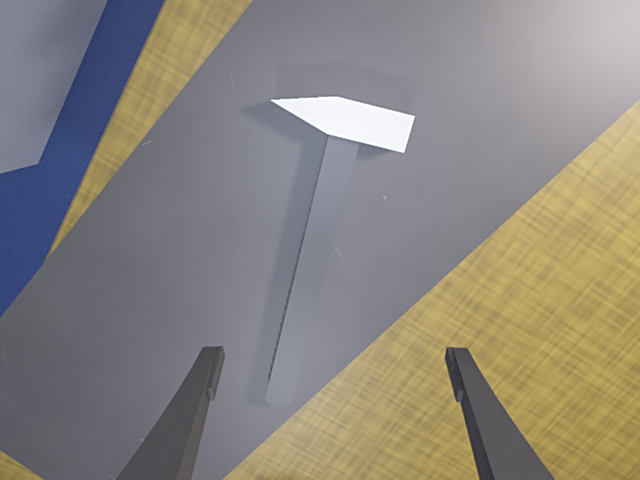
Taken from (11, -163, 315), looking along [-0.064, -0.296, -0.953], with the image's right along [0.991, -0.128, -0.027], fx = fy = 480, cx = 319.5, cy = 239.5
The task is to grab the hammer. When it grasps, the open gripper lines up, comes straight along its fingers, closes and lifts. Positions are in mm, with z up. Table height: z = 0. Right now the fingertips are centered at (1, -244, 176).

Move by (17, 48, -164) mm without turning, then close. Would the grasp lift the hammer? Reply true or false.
true

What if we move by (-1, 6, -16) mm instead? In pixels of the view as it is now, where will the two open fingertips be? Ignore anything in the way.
(228, 313) and (431, 314)
